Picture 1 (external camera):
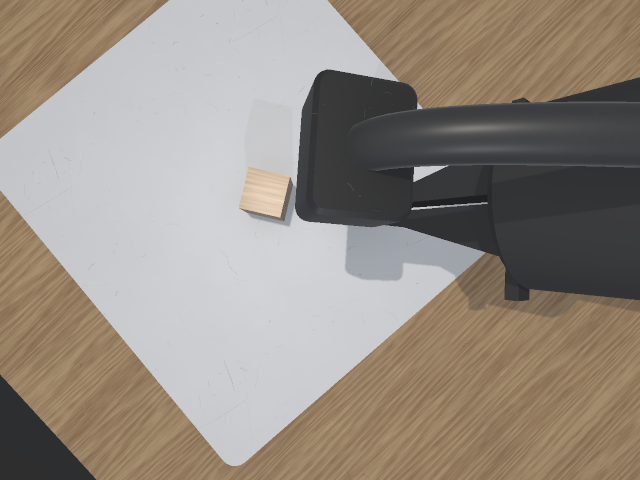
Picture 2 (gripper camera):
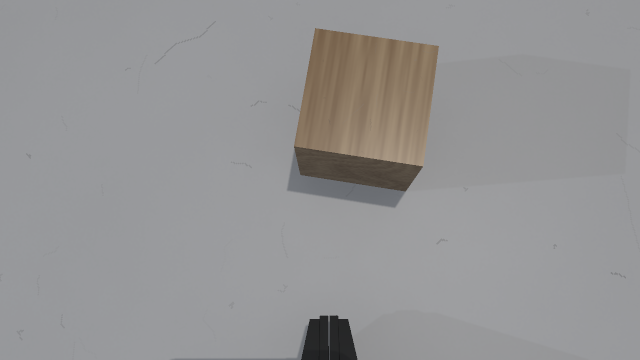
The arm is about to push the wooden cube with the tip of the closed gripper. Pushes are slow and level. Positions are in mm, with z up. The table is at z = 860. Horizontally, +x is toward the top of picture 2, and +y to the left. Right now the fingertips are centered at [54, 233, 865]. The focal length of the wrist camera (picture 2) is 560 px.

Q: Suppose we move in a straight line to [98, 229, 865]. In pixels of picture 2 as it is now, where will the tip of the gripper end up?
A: [340, 158]

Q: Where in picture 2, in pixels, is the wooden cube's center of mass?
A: [363, 115]

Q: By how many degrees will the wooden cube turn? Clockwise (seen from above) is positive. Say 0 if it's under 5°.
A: 8
